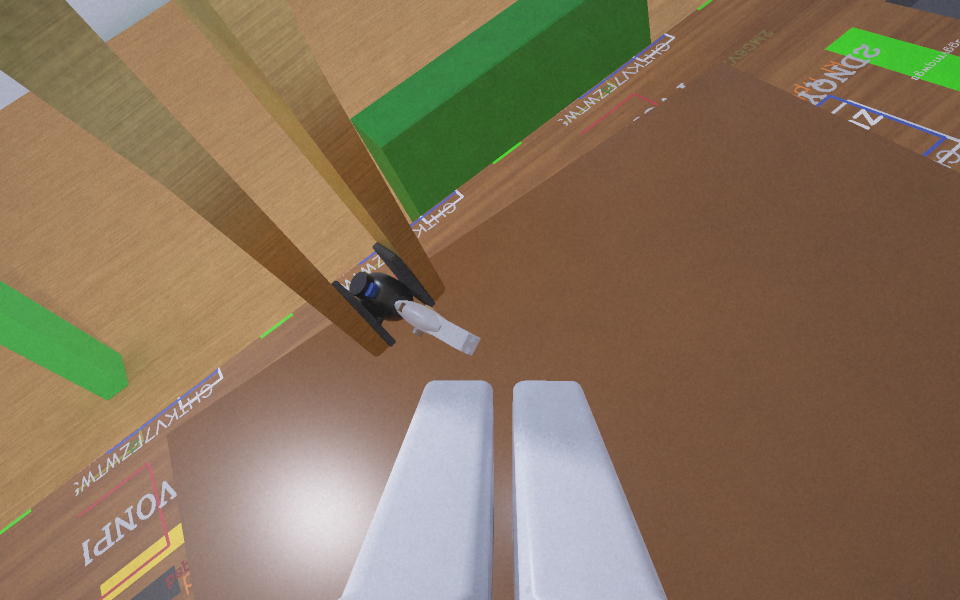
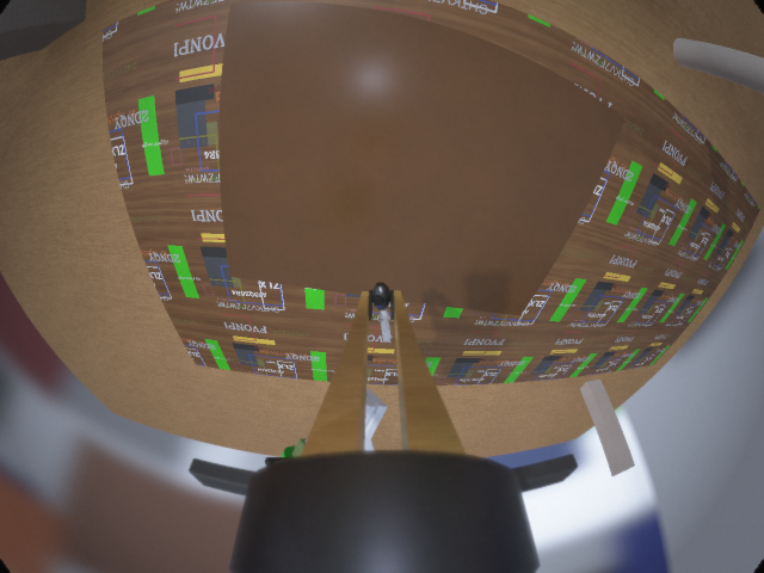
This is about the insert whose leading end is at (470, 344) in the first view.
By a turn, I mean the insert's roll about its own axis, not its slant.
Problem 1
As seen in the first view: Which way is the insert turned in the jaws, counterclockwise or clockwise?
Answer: counterclockwise
